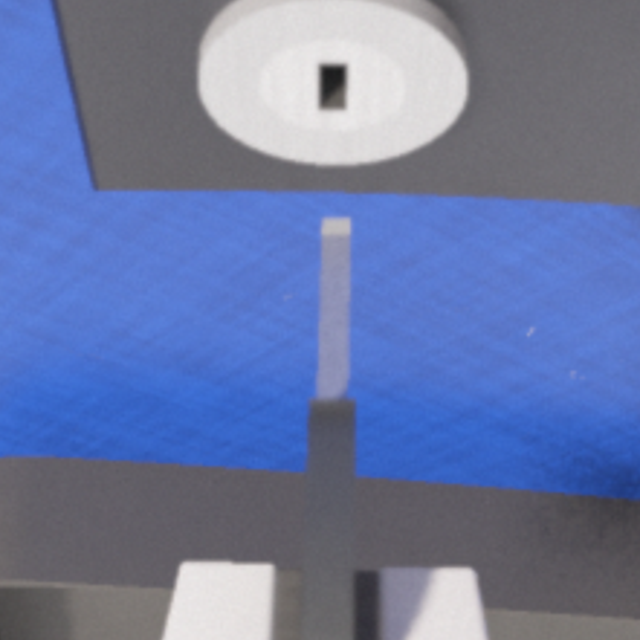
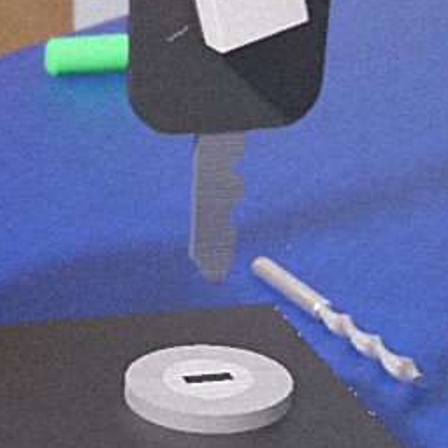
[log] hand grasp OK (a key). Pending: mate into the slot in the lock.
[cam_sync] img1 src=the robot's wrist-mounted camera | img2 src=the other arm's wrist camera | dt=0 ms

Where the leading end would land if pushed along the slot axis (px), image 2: (208, 376)
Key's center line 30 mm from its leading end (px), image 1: (328, 572)
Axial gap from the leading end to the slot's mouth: 14.5 mm
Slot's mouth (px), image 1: (332, 86)
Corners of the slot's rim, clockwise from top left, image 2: (181, 376), (229, 372), (234, 380), (186, 384)

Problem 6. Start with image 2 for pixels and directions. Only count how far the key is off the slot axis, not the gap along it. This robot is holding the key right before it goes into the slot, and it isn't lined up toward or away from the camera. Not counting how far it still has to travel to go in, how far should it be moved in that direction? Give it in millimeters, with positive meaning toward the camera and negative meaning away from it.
+0.6 mm

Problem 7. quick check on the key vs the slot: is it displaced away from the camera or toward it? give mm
away from the camera, 0.6 mm
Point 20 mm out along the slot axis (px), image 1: (327, 281)
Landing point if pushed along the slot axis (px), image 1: (339, 88)
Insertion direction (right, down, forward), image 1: [0.02, -0.96, 0.27]
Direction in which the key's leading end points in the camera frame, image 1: [0.02, -0.96, 0.27]
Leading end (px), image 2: (213, 277)
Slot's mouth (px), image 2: (208, 378)
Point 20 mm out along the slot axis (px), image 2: (216, 239)
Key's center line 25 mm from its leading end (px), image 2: (224, 86)
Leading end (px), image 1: (336, 225)
